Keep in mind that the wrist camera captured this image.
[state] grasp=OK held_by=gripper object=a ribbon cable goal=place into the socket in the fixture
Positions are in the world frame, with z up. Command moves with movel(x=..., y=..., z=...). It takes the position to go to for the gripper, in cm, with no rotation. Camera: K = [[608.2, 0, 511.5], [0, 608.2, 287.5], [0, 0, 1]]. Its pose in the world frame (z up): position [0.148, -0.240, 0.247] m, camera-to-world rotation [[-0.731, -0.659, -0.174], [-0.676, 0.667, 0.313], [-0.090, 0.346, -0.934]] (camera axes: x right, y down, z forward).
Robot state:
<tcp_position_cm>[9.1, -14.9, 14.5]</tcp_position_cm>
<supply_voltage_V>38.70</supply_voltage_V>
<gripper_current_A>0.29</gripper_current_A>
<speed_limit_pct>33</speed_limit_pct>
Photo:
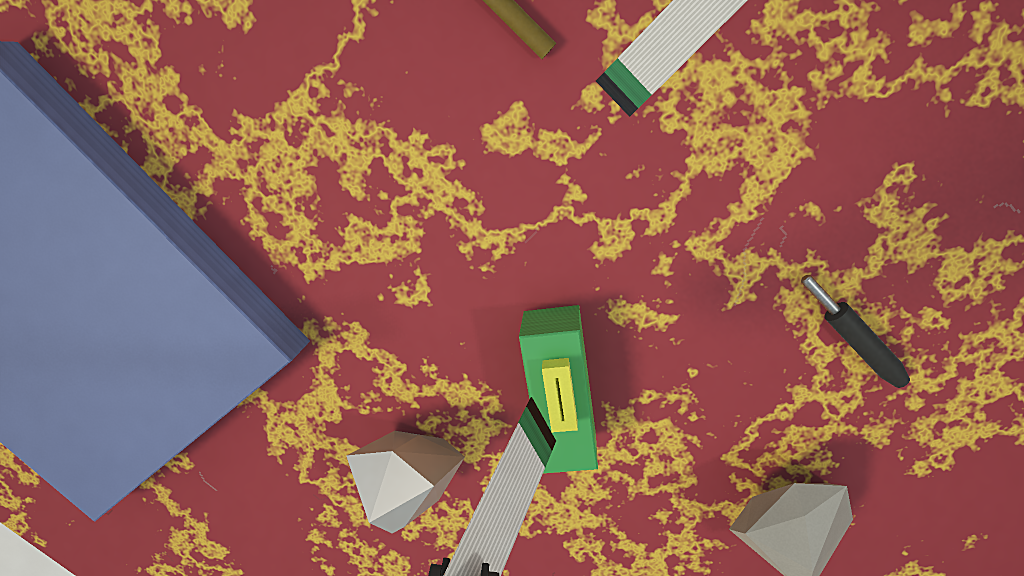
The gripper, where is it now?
[9.1, -14.9, 14.5]

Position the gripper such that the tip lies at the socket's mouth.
movel(x=7.6, y=-13.9, z=10.6)

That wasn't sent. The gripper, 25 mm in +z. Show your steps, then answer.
Now at [9.1, -14.9, 14.5]
Move by [0.0, 0.0, 2.5]
x: 9.1 + 0.0 = 9.1
y: -14.9 + 0.0 = -14.9
z: 14.5 + 2.5 = 17.0
So: movel(x=9.1, y=-14.9, z=17.0)
